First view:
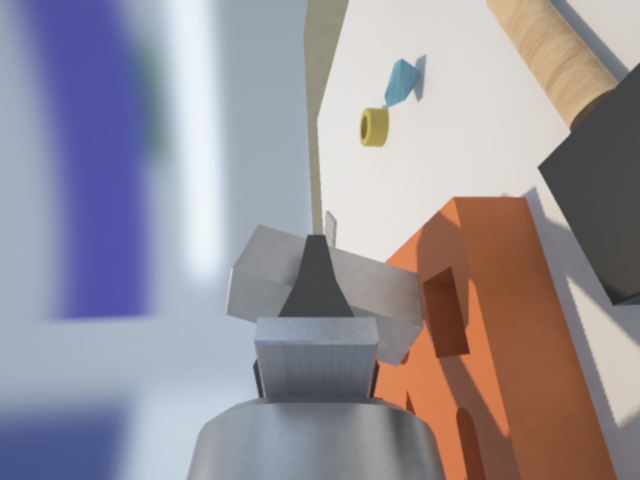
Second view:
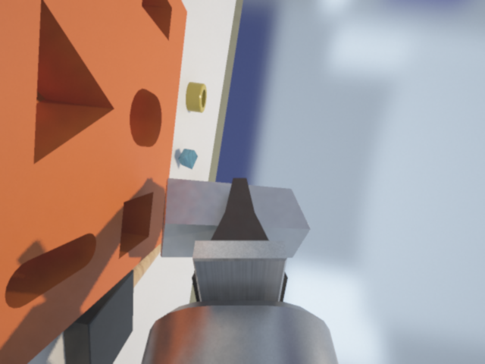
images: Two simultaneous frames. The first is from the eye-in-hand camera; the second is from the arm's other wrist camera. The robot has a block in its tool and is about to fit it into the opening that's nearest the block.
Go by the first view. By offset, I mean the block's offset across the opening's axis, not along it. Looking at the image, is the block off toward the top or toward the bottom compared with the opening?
It's off toward the bottom of the image.
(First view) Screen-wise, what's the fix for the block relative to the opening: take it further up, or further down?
Take it further up on the screen.
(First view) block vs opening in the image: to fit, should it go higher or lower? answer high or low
high
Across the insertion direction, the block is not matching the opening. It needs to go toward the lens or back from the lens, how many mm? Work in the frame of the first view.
Toward the lens, 5 mm.
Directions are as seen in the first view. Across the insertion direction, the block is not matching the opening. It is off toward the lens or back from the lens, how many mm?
Back from the lens, 5 mm.
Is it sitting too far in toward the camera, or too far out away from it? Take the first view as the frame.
Too far out away from it
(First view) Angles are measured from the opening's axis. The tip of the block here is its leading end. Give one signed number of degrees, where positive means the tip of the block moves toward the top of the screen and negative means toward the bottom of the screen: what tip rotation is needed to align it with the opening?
20
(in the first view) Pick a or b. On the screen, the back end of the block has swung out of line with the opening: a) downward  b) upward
b
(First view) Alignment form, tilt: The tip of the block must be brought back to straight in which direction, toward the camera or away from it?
The tip must be brought back 4° away from the camera.
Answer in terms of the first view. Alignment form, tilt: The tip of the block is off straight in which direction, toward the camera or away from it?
The tip is off straight by 4° toward the camera.
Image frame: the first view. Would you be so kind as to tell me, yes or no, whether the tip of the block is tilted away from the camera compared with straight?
No
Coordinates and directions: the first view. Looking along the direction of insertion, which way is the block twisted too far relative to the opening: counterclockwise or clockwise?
counterclockwise
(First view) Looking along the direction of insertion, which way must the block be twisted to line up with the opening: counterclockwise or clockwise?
clockwise
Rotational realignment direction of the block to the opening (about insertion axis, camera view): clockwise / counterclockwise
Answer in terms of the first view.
clockwise
